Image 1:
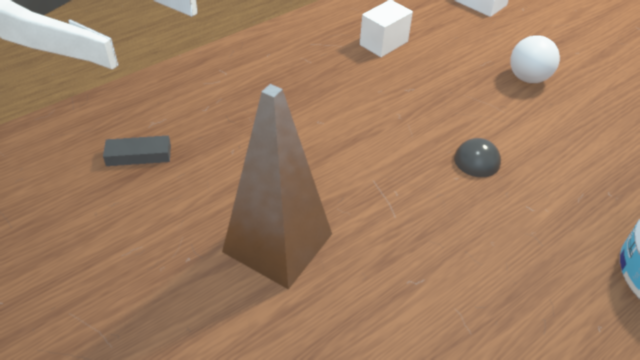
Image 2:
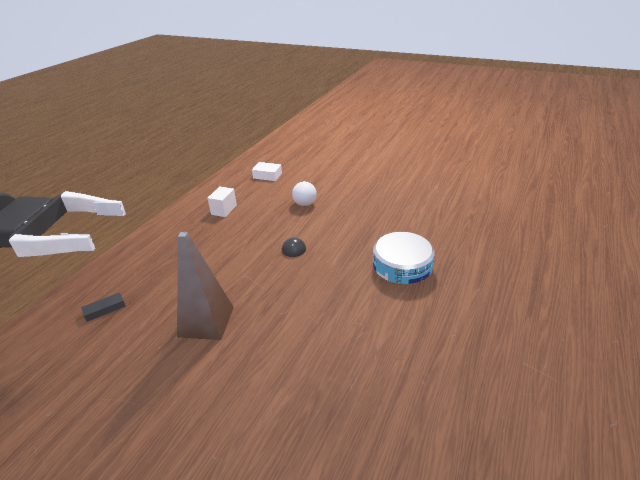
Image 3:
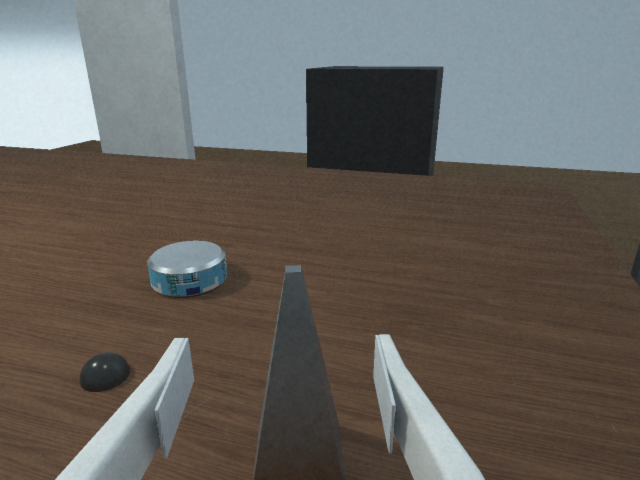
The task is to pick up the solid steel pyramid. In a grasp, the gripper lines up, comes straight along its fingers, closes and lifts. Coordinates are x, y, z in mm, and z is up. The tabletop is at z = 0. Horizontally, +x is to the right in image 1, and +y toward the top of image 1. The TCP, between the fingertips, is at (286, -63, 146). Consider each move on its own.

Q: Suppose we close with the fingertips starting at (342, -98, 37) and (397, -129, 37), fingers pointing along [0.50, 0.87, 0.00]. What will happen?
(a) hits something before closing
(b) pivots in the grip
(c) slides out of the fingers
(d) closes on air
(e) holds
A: a

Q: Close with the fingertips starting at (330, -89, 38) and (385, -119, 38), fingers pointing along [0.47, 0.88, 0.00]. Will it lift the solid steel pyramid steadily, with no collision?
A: No.
